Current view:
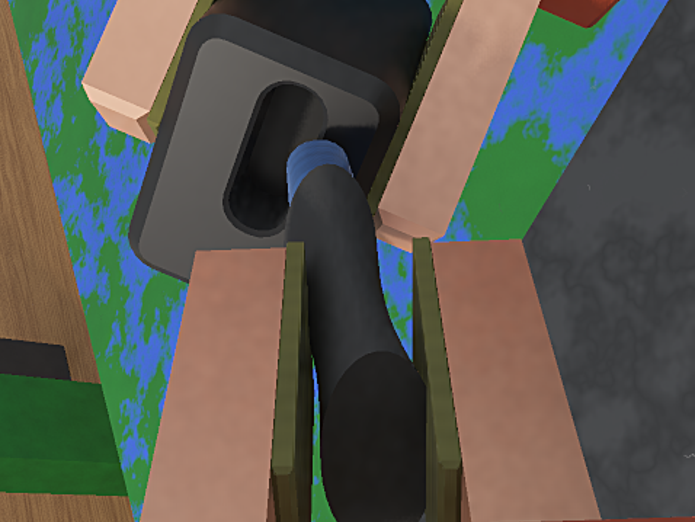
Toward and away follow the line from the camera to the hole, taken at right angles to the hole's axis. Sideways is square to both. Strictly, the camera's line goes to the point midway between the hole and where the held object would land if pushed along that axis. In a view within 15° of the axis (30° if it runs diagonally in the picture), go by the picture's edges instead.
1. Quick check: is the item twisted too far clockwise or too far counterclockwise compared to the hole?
counterclockwise
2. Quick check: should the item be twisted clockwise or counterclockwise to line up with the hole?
clockwise
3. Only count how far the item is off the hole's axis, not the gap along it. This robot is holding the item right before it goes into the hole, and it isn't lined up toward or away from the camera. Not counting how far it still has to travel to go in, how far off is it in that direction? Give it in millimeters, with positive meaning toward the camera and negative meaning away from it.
-2.2 mm
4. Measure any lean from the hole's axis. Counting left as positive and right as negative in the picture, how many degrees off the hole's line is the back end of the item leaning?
-18°
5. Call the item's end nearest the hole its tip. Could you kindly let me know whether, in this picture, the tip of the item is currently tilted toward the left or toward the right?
The tip is tilted toward the left.
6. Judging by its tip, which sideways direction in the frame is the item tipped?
Left
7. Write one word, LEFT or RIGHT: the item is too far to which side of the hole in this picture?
RIGHT
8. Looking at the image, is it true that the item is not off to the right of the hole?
No
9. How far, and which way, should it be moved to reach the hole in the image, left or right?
7.5 mm left
